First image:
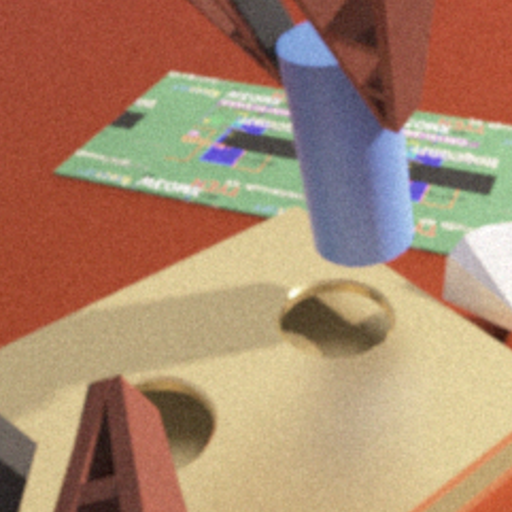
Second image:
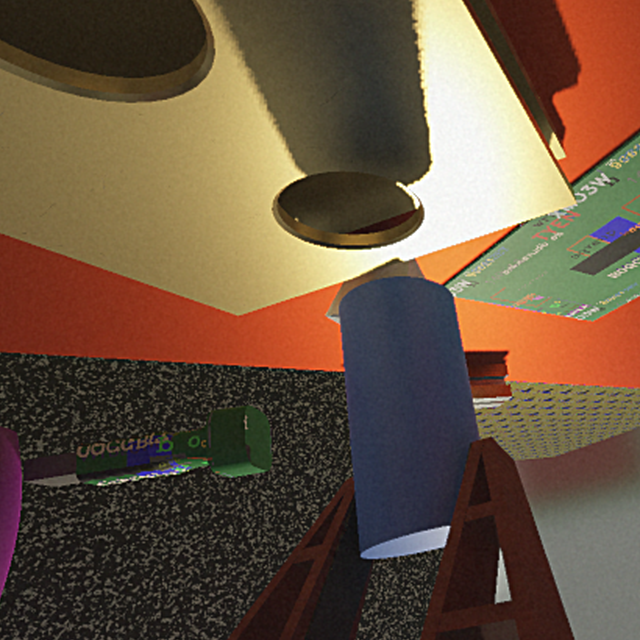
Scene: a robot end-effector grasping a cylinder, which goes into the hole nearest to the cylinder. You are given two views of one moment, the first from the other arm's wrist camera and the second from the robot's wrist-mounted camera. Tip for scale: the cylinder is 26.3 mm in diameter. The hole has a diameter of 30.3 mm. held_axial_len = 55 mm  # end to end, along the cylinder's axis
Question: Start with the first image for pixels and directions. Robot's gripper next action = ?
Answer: Swing the cylinder's tail end 6.8° right, pivoting on its tip. Move the cylinder 7.4 mm left and 9.0 mm towards the camera. Then push it straight in.
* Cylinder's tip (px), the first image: [362, 235]
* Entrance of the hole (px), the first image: [335, 316]
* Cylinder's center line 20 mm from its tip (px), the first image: [353, 171]
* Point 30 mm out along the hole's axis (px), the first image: [333, 224]
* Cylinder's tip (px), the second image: [399, 307]
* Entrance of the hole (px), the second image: [352, 215]
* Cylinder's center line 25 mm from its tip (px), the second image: [412, 403]
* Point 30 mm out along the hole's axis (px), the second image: [365, 335]
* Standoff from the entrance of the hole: 20.0 mm
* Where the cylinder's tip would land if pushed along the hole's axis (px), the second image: [390, 234]
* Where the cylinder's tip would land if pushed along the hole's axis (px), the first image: [362, 294]

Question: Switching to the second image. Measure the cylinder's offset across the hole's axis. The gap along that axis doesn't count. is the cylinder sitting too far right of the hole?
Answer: yes
